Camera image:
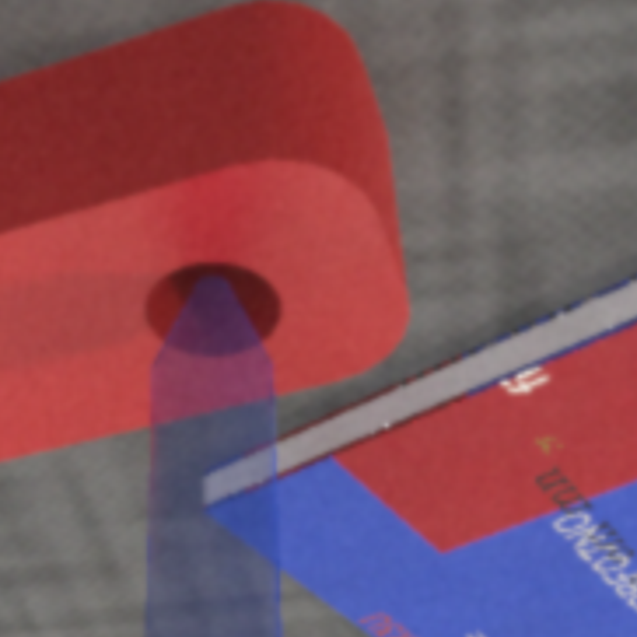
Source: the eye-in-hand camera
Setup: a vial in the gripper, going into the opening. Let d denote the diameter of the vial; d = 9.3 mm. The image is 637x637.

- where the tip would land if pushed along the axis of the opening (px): [212, 282]
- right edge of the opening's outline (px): [281, 311]
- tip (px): [212, 285]
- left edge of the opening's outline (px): [144, 311]
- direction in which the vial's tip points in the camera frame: [0.00, -0.86, 0.52]
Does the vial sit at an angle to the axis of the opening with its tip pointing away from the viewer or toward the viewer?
toward
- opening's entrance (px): [213, 311]
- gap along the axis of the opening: 0.3 mm
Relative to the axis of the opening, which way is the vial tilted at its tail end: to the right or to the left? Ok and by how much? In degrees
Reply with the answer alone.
0°
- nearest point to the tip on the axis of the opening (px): [213, 313]
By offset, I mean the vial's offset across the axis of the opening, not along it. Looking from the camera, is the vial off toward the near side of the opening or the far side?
Near side
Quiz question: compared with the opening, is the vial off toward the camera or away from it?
Toward it
